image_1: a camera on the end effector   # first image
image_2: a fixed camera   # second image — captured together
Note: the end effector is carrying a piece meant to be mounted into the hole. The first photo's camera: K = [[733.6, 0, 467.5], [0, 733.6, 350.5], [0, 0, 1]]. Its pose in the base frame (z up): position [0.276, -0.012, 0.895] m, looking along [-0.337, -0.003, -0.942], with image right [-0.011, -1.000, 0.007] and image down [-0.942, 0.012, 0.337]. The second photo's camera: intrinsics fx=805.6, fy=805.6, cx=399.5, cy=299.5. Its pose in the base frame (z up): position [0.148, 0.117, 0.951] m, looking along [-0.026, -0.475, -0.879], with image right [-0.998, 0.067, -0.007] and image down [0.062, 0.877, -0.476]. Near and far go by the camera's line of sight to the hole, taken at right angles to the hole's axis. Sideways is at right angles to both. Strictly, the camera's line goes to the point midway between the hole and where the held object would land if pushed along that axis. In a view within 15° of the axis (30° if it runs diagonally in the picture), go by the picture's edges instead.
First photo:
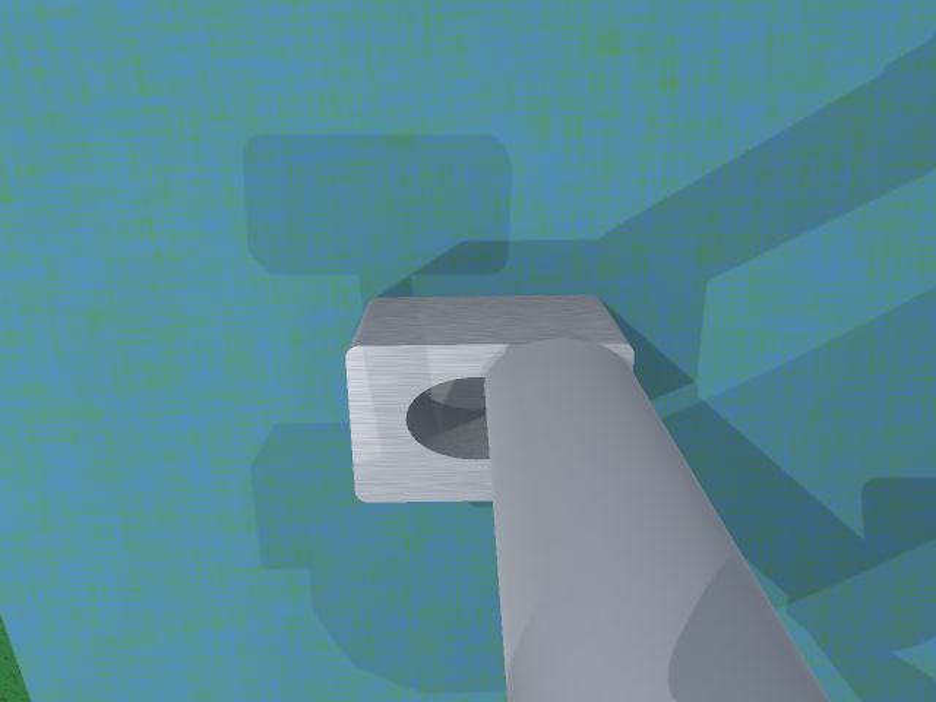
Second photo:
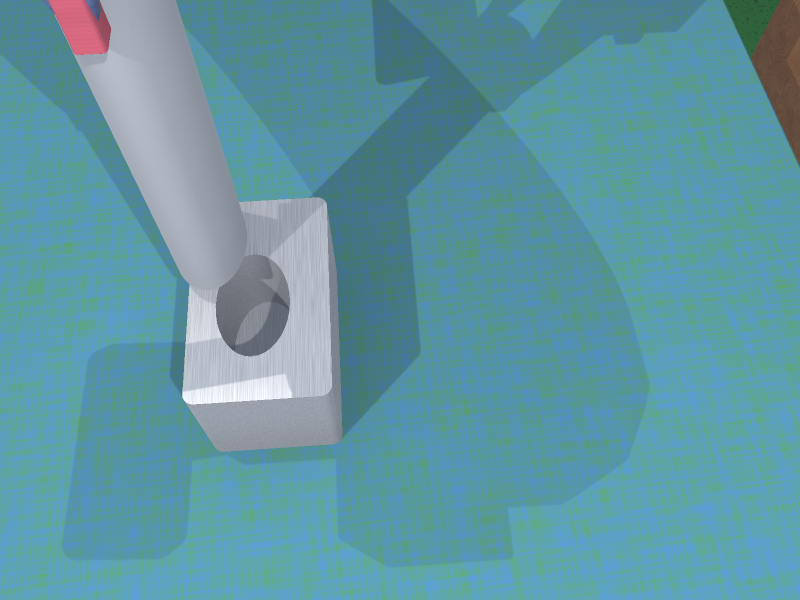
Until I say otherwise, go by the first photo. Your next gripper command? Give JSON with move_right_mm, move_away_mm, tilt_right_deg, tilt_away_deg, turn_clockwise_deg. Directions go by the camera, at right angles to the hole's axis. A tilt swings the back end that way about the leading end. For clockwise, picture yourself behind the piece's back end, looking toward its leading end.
{"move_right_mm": -23.3, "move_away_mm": 9.7, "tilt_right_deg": 0, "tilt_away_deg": 0, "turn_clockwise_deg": 0}
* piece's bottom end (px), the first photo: (558, 383)
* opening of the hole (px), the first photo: (476, 419)
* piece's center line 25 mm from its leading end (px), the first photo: (572, 424)
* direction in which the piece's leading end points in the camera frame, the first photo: [-0.01, -0.34, 0.94]
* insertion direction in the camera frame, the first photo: [-0.01, -0.34, 0.94]
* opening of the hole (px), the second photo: (252, 303)
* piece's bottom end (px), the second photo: (210, 240)
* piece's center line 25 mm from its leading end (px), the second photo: (193, 197)
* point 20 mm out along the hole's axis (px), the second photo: (242, 273)
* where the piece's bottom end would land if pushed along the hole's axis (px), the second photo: (215, 252)
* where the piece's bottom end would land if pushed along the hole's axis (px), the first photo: (555, 372)
